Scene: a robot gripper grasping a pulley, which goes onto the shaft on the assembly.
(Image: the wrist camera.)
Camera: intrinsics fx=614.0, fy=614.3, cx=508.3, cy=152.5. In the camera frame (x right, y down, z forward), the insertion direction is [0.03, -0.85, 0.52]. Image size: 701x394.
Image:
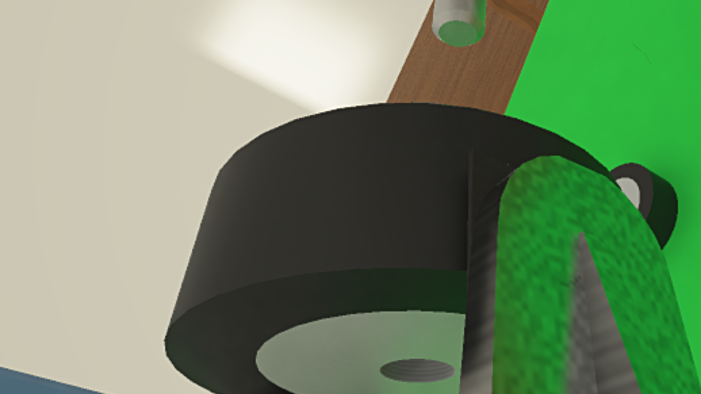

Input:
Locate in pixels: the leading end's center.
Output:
[426, 230]
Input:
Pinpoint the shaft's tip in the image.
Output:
[457, 34]
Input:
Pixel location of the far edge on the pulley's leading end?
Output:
[420, 309]
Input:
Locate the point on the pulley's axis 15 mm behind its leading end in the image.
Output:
[420, 334]
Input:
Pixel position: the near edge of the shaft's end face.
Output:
[459, 20]
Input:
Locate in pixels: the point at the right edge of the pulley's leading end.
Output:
[617, 240]
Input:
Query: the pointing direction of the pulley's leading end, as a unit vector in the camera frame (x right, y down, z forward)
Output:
[-0.03, -0.80, 0.60]
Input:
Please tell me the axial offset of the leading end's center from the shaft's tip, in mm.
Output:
33.5 mm
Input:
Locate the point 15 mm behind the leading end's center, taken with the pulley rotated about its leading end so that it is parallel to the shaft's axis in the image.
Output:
[415, 338]
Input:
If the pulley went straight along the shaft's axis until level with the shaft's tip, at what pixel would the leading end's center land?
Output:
[445, 48]
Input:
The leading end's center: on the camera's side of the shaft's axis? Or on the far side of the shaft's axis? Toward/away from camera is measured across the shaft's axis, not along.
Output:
Far side
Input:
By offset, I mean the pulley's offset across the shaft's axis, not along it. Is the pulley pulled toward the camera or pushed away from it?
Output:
pushed
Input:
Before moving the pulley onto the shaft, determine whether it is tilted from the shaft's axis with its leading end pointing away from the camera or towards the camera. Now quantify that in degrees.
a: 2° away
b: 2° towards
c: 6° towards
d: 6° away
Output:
d
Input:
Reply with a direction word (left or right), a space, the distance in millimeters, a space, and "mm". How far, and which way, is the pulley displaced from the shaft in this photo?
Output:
left 1.8 mm
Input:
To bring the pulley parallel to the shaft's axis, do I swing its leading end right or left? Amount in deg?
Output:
Right, 2°
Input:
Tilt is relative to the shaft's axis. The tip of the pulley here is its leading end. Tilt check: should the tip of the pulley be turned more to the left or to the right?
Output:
right
